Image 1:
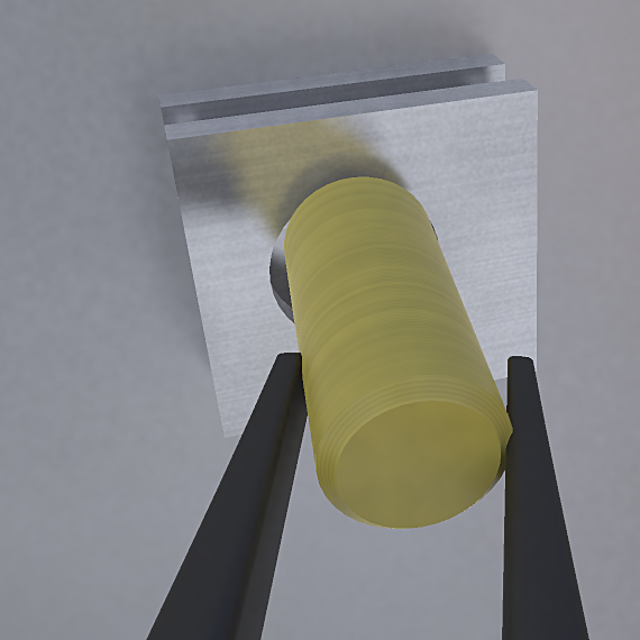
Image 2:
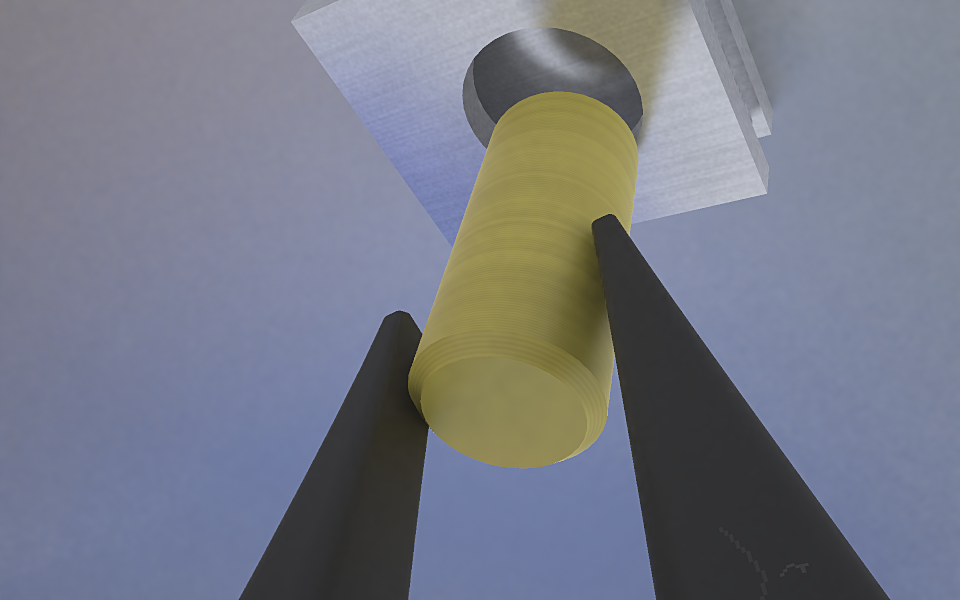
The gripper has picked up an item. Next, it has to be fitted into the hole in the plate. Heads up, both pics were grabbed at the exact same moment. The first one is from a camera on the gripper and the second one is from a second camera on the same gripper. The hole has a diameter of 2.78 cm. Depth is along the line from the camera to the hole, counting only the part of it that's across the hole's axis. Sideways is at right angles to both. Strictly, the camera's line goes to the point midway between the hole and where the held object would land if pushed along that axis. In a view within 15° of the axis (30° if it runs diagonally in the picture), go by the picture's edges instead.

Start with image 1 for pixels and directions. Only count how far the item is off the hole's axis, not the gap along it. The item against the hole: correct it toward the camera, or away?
away
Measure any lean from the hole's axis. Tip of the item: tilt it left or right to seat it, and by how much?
Left by 6°
